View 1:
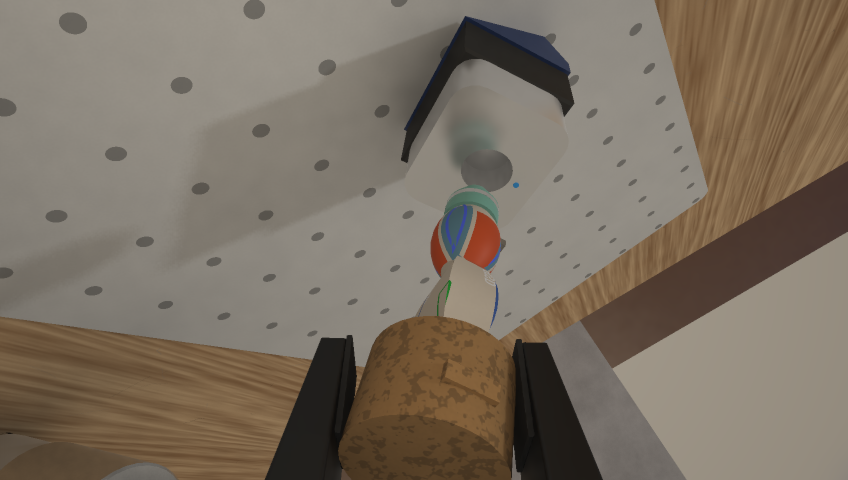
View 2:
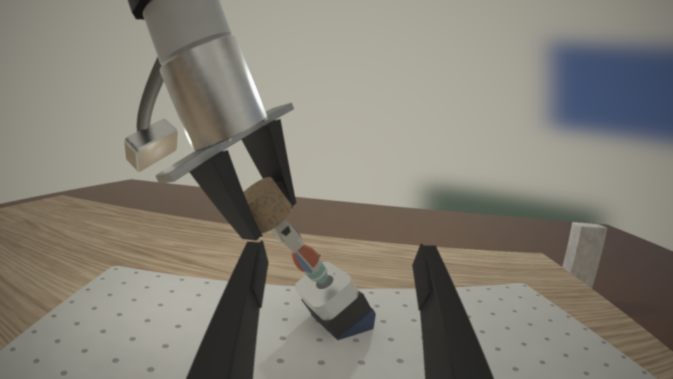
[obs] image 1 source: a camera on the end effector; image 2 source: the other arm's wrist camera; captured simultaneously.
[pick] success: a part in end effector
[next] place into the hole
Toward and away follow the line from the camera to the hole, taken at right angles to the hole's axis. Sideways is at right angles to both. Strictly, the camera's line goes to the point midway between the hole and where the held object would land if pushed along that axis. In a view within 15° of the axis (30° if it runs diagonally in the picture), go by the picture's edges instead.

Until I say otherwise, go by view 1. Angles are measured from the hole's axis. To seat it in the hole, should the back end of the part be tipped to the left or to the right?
right

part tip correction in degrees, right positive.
-5

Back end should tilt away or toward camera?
away

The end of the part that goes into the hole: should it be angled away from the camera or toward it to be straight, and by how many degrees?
Toward the camera, 4°

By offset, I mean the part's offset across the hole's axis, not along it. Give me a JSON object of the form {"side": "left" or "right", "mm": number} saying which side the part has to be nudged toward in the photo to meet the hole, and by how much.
{"side": "right", "mm": 4}

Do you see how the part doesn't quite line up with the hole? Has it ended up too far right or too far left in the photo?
It's ended up too far left.

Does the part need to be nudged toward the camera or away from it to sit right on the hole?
Toward it

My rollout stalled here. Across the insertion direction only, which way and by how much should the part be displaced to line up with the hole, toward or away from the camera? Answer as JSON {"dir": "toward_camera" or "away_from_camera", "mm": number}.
{"dir": "toward_camera", "mm": 4}

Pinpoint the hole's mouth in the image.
[486, 171]

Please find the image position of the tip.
[474, 196]

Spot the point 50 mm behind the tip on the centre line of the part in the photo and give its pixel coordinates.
[455, 299]

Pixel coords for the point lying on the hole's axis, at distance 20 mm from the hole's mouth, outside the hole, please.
[486, 208]

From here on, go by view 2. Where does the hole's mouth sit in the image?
[324, 282]

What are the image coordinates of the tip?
[322, 278]

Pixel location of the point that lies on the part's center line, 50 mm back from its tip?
[290, 239]

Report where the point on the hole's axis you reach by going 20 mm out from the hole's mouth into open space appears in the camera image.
[315, 266]

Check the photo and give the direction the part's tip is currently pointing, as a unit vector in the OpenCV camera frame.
[0.49, 0.76, 0.43]

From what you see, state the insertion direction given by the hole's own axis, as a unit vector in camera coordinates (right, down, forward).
[0.39, 0.82, 0.41]

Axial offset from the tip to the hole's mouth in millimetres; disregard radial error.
8 mm

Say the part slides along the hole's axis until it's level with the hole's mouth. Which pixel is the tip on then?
[326, 285]

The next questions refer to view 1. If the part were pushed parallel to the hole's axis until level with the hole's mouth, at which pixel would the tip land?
[475, 181]

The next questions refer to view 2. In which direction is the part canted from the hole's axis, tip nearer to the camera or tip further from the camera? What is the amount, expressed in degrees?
0°
